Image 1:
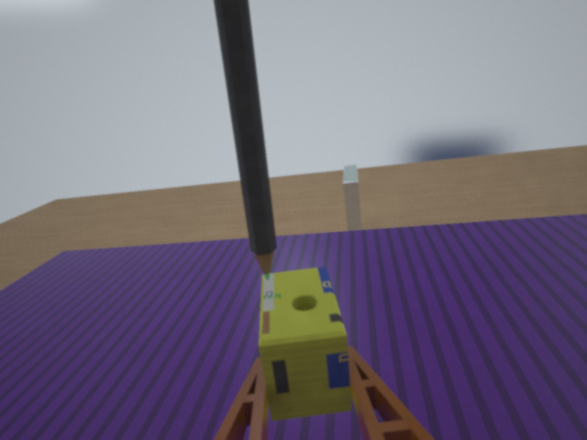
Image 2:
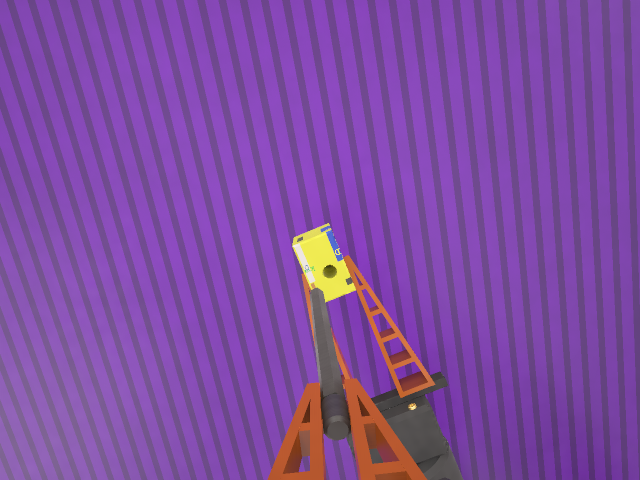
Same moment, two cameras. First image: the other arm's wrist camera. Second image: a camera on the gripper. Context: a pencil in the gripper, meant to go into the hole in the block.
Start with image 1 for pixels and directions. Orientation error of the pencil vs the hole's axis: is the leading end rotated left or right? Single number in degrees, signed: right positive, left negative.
-1.1
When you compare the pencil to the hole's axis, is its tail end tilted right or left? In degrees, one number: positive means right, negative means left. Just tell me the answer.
1.1
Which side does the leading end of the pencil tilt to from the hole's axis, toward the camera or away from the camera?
Away
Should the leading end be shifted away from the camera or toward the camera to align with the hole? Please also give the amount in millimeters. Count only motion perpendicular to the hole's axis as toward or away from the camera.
Away, 2 mm
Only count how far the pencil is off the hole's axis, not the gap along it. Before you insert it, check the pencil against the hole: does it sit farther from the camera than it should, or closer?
Closer
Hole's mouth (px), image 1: (304, 302)
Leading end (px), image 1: (267, 279)
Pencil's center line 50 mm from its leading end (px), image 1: (245, 108)
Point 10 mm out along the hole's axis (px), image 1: (301, 275)
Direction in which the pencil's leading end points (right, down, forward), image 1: [0.08, 0.92, 0.39]
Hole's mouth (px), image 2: (329, 272)
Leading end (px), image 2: (315, 287)
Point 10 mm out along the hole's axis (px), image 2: (330, 276)
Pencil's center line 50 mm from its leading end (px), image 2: (321, 325)
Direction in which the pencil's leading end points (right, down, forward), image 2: [-0.06, -0.21, 0.98]
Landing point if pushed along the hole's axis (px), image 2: (315, 282)
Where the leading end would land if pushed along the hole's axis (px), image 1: (272, 310)
